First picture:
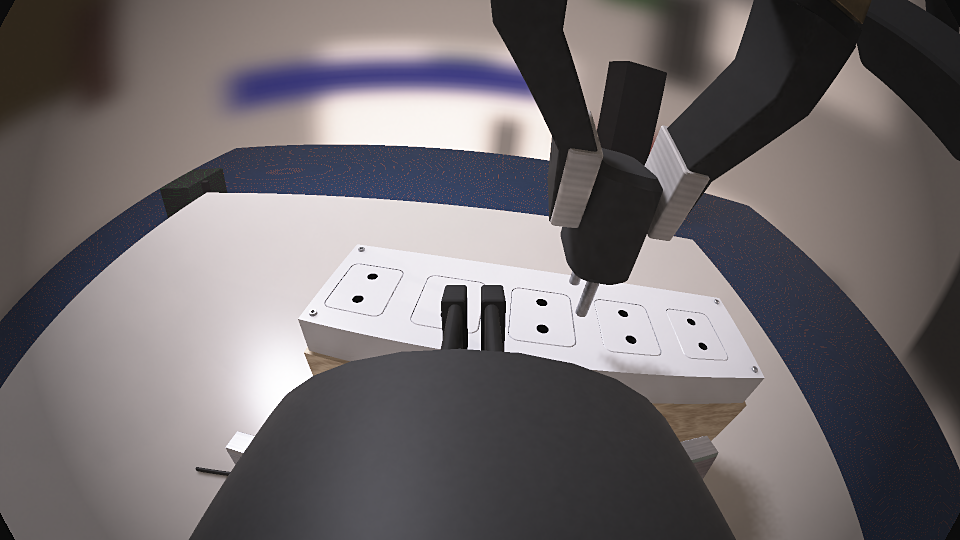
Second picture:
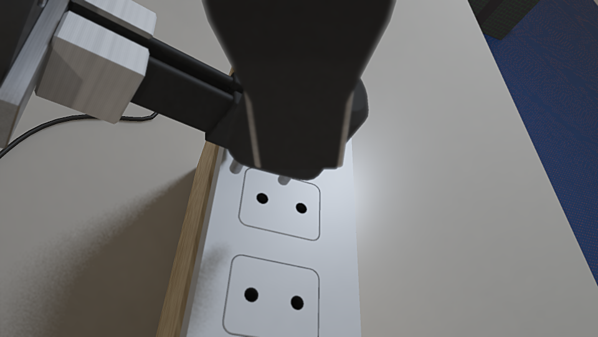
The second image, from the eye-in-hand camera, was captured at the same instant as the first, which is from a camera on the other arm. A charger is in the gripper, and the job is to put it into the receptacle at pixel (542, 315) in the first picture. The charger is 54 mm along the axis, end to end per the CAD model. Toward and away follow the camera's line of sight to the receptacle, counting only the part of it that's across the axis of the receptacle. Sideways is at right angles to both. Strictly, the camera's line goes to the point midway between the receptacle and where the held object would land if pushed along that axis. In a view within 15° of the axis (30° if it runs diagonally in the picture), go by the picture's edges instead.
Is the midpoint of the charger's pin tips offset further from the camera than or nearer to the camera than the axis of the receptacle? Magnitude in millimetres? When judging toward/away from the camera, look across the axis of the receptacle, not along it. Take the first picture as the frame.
Nearer, 16 mm

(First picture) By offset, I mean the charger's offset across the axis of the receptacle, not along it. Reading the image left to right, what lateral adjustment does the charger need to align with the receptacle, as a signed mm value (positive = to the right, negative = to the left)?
-12 mm

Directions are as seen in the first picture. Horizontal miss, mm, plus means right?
12 mm

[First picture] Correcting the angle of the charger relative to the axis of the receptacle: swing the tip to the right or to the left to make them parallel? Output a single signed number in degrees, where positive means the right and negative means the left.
+2.2

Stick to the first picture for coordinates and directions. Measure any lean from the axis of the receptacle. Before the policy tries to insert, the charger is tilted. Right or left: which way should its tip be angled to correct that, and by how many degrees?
Right, 2.2 degrees

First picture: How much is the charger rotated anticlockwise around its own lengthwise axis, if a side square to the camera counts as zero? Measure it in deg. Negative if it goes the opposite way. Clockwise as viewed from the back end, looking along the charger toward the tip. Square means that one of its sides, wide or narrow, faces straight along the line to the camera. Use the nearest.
+20.6

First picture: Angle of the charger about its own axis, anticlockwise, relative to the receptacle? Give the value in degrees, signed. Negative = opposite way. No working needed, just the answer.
+1.8

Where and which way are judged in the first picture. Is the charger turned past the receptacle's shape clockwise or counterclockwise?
counterclockwise

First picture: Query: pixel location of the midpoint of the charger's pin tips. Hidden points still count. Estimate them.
[576, 297]

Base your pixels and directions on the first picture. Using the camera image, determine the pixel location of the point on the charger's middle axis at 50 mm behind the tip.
[619, 173]

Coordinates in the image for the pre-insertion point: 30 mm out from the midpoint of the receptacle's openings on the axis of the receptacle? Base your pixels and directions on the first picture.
[556, 261]

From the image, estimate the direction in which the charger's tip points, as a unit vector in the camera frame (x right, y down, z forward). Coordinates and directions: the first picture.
[-0.13, 0.82, 0.56]

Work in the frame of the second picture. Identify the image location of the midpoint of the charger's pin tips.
[259, 175]

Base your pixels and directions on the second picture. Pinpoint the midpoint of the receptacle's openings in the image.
[282, 203]

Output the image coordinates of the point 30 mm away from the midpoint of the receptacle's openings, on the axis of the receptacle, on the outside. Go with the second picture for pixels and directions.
[308, 167]

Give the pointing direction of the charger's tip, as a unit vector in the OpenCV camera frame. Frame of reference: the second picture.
[-0.38, 0.51, 0.77]

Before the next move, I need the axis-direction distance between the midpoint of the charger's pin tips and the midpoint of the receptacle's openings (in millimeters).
27 mm

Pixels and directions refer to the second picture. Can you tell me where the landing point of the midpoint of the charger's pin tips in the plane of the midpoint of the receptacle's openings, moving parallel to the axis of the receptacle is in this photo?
[240, 208]

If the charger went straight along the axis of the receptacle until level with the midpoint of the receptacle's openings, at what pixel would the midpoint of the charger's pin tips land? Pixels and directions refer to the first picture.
[560, 345]
